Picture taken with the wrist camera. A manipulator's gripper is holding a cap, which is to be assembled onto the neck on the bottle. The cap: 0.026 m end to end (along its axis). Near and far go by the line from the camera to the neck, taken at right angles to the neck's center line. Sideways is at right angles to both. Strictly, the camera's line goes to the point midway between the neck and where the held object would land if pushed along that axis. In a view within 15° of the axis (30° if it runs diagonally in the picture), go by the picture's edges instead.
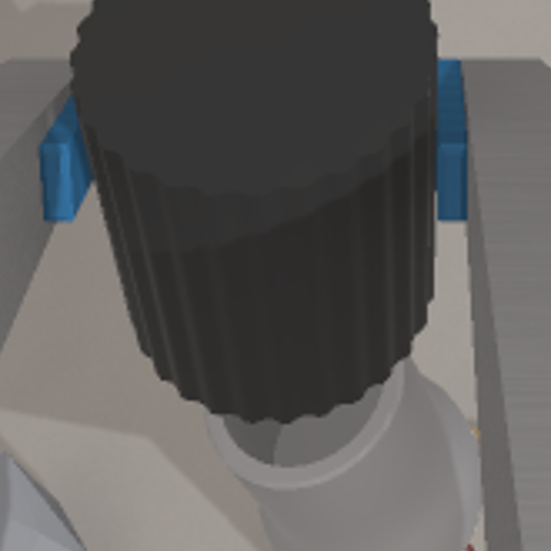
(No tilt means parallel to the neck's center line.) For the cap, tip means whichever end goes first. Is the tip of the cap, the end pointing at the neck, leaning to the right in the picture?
No
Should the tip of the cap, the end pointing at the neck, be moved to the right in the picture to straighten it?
Yes
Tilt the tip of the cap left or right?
Right
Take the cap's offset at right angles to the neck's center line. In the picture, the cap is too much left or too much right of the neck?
Too much right
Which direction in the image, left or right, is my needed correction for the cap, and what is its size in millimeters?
Left, 3.0 mm
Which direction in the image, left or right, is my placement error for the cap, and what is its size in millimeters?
Right, 3.0 mm
